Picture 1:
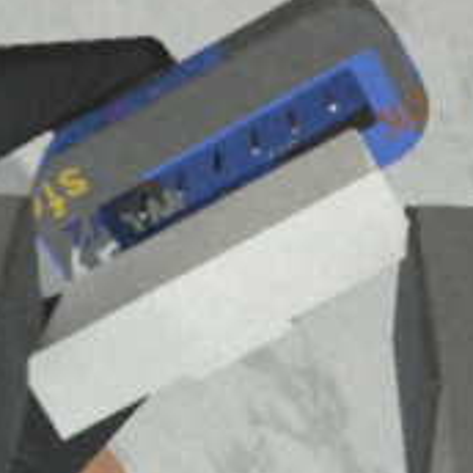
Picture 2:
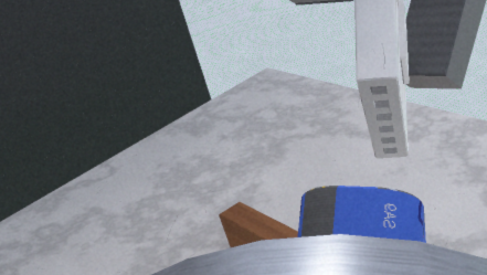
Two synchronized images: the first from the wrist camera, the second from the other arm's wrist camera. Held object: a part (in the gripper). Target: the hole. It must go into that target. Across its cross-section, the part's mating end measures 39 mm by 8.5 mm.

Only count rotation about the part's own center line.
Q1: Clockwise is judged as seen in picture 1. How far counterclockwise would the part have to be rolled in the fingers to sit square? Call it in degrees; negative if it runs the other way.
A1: -31
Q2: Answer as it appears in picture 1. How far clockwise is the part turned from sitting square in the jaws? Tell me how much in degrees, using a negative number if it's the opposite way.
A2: -31
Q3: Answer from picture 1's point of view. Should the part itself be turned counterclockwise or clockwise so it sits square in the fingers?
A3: Clockwise
